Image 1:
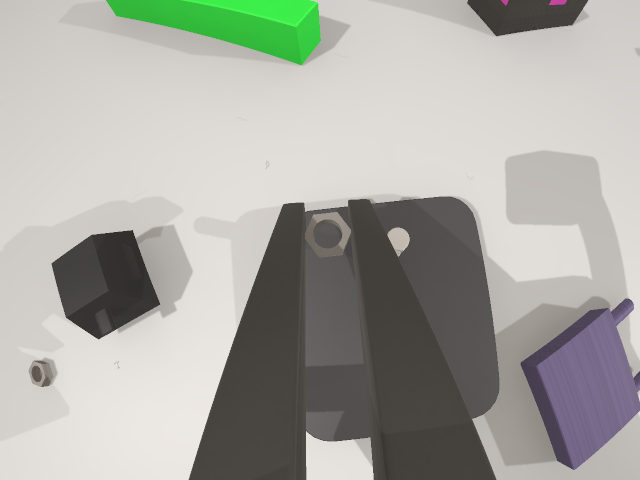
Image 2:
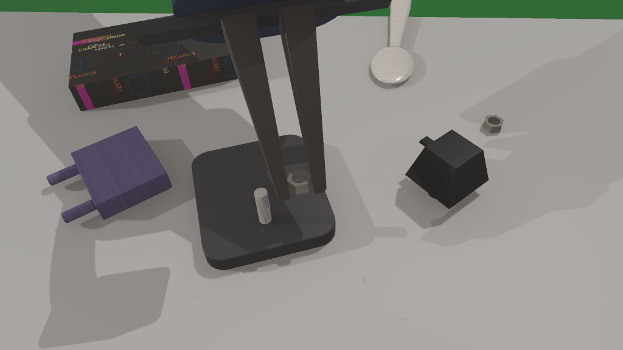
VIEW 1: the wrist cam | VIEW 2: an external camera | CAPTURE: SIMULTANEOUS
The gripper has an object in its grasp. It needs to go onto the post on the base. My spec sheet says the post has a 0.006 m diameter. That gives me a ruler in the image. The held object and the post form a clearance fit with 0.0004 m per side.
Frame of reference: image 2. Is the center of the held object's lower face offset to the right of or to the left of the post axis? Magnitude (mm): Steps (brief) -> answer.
Bottom at [299, 186], post at [260, 192]
Gap along the axis ≈ 0.7 mm
Pushed straight on, it lands at [299, 187]
Its miss has a component of 39.5 px to the right
Scale that way ≈ 2.3 px/mm
Offset = 39.5 / 2.3 = 17.2 mm
So: right, 17.2 mm
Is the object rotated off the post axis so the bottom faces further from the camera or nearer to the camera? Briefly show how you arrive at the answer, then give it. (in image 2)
If it were straight, the object would be seen about 41° from end-on
It's seen about 47° from end-on
Its top leans 47 - 41 = 6° further from the camera, so its bottom points nearer to the camera
So: nearer
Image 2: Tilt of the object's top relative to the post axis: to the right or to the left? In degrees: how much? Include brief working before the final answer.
Bottom at [299, 186]
10 mm back along its center line: [298, 169]
If it were straight, that would be at [298, 170]
The difference has a component of 0.2 px to the right
At about 2.37 px/mm, that's 0.2 / 2.37 = 0.1 mm
Its top leans asin(0.1 / 10) = 1° that way, so its bottom points to the left
So: right, 1°
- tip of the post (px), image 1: [398, 238]
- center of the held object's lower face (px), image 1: [328, 236]
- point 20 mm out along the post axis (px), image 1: [414, 213]
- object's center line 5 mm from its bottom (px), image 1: [327, 233]
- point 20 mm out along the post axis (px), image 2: [254, 160]
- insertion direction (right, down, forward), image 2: [0.04, 0.68, 0.73]
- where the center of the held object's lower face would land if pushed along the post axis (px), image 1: [328, 237]
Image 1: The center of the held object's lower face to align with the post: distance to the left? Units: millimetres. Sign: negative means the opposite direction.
-17.2
